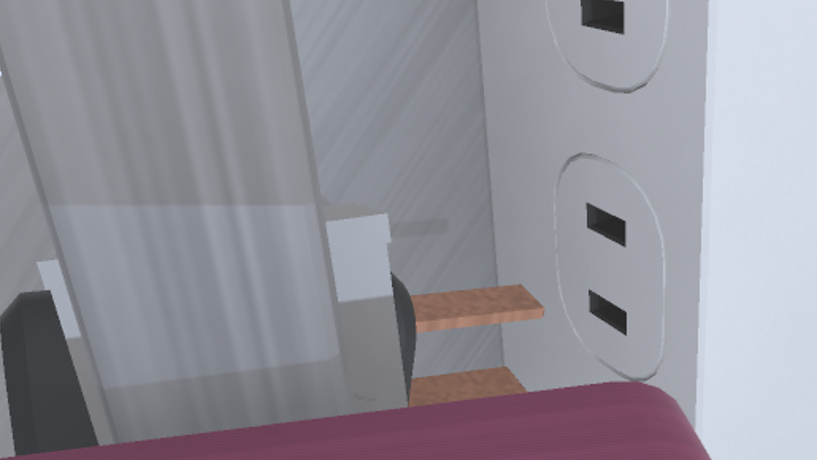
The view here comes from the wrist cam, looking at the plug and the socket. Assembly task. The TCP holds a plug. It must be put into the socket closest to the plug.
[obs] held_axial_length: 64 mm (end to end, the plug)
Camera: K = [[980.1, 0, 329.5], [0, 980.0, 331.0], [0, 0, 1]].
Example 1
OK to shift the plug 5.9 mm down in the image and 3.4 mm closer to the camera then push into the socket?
Not yet. That move goes the wrong way. Swing the plug's back end 10.4° down in the image and 2.9° farther from the camera, pivoting on its tip. Roll it 6.8° counterclockwise, as seen from its back end. Shift the plug 5.9 mm up in the image and 3.4 mm closer to the camera. Then slide it straight in.

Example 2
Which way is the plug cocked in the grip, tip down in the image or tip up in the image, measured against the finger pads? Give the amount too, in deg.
10.4° down

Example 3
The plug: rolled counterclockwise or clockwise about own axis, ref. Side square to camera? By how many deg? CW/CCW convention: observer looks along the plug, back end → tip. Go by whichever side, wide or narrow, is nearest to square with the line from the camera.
34.7° clockwise

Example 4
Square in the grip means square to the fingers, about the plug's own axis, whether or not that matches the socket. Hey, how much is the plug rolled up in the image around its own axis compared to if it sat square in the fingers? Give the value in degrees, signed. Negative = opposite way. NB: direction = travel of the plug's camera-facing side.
-6.6
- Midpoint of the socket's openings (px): (606, 269)
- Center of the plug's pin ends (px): (526, 342)
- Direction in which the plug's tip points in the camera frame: [0.95, -0.11, 0.29]
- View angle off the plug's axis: 62.2°
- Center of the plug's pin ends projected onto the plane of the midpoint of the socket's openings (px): (607, 315)
